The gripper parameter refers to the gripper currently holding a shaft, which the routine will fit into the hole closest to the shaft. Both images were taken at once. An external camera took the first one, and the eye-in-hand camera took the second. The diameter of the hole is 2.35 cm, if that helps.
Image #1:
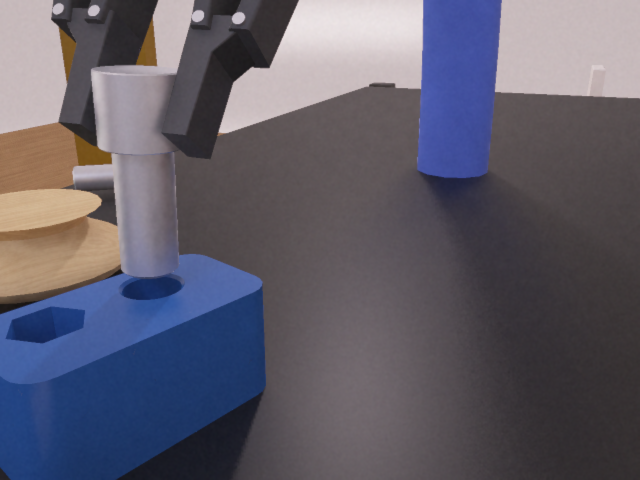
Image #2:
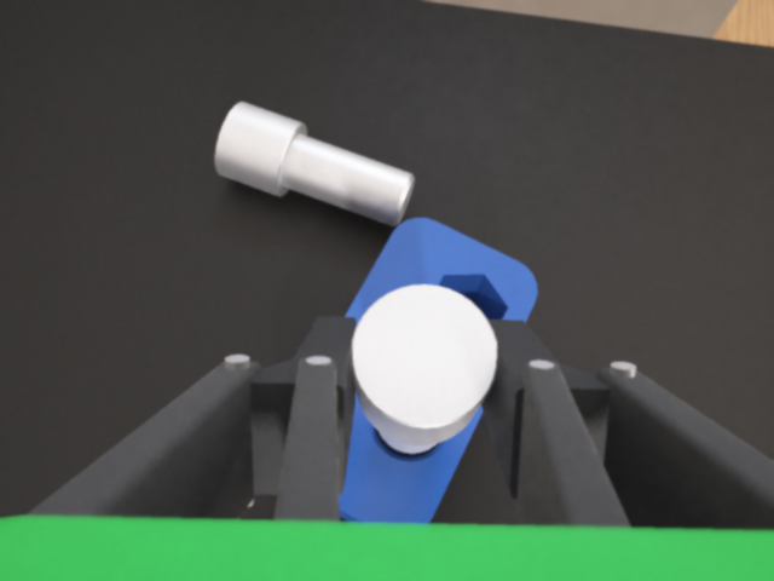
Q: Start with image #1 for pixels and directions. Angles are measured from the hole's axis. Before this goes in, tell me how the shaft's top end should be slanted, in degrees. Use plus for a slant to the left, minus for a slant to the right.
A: +2°
